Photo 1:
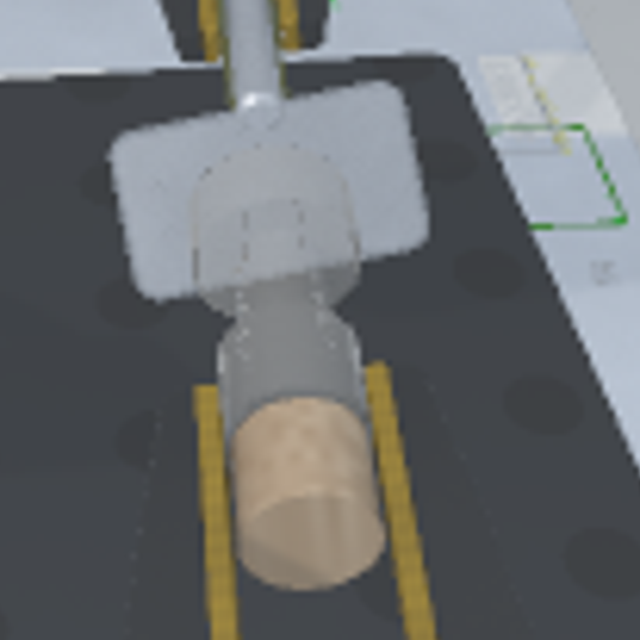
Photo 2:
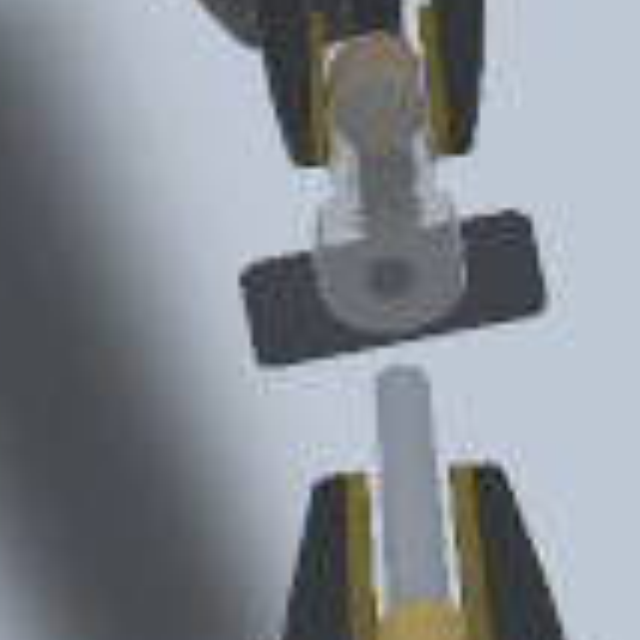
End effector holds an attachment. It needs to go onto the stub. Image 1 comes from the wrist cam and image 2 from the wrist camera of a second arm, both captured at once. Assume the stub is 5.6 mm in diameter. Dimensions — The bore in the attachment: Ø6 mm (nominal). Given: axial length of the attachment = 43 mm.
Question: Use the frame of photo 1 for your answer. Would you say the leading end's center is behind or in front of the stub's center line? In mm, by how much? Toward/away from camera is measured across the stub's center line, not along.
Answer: In front, 5 mm

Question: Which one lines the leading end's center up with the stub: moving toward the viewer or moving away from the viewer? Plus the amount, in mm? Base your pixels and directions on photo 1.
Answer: Away, 5 mm

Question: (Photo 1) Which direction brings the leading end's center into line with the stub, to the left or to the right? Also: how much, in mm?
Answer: 0 mm

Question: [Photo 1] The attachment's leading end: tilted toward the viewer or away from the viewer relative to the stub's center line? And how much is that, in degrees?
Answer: 0°
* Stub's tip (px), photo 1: [260, 116]
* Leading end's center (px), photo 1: [270, 207]
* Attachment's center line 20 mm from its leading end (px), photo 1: [287, 344]
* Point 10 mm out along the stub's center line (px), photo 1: [267, 170]
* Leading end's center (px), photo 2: [391, 277]
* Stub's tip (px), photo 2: [400, 379]
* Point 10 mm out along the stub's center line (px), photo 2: [395, 314]
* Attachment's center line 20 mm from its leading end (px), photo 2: [383, 174]
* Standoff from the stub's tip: 22 mm
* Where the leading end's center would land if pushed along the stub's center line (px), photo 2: [401, 416]
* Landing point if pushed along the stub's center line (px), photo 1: [254, 80]
